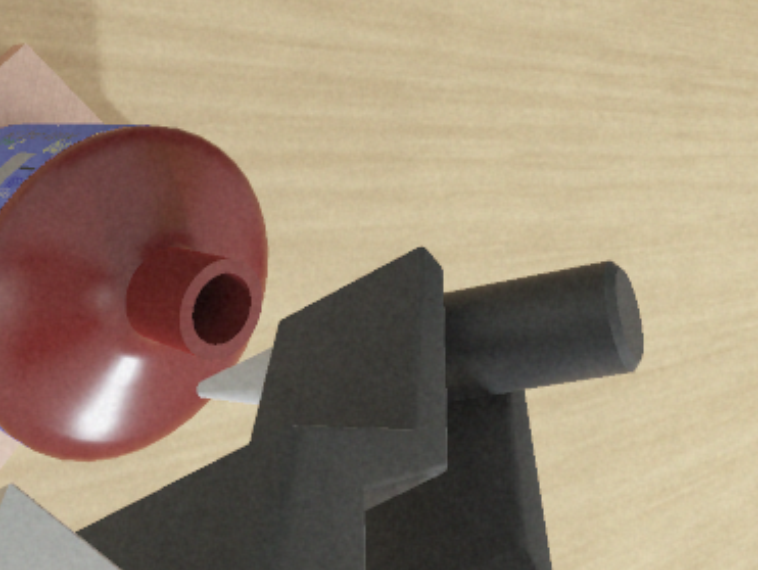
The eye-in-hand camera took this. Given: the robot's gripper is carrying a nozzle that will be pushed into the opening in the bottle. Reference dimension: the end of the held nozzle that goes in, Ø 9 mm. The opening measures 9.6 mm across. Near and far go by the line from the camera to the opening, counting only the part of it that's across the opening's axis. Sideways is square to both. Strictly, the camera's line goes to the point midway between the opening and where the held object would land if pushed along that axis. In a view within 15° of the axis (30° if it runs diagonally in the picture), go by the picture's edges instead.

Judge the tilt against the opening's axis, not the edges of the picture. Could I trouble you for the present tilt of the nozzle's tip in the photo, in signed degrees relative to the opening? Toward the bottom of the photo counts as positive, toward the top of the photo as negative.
+21.1°
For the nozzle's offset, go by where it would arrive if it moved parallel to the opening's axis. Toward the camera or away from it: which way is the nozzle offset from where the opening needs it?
Toward
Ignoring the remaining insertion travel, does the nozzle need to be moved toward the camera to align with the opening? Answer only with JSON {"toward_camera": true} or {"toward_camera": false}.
{"toward_camera": false}
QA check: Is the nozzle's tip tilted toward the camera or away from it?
The tip is tilted 17.1° toward the camera.
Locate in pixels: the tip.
(201, 389)
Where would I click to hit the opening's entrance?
(222, 308)
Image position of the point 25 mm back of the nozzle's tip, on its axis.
(369, 359)
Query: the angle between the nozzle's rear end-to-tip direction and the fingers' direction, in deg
78.2
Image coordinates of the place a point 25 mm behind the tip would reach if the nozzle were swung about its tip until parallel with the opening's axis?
(313, 435)
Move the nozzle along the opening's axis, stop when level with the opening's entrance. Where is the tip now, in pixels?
(160, 372)
